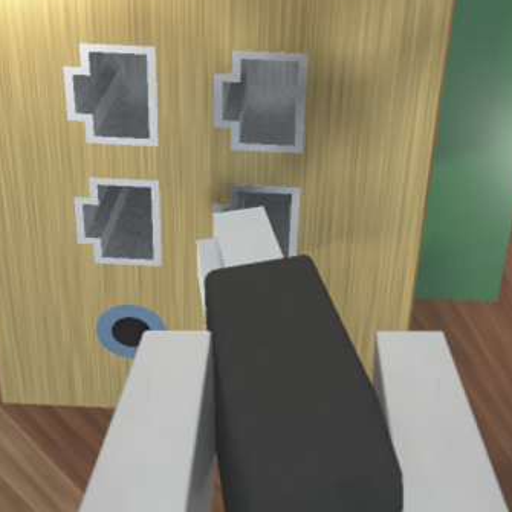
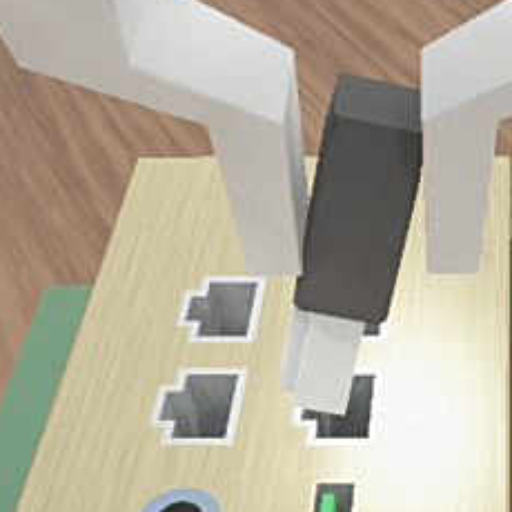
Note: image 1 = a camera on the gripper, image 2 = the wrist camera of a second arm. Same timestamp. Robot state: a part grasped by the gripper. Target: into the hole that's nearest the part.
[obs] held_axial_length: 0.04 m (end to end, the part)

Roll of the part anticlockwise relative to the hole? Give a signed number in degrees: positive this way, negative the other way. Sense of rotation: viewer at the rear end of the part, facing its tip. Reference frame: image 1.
3

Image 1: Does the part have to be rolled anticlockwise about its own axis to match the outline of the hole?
no

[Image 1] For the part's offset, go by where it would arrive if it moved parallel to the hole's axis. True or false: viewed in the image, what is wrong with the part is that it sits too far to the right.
False

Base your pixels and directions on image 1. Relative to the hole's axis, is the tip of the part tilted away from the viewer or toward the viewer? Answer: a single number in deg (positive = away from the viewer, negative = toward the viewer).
14

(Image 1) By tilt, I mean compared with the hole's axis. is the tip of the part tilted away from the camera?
yes

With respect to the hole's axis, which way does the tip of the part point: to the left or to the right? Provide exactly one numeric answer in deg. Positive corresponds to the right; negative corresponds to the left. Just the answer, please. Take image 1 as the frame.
-13

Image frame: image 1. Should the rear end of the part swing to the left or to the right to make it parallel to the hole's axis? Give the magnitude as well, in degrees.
left, 13 degrees
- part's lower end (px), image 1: [239, 250]
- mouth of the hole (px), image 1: [263, 229]
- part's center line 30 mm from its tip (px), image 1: [294, 446]
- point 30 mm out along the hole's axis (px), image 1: [243, 468]
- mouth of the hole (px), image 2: [345, 406]
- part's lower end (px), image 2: [320, 387]
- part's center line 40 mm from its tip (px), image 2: [380, 104]
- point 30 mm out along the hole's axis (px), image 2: [324, 227]
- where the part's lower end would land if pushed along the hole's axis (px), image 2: [323, 407]
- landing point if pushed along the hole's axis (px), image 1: [242, 230]
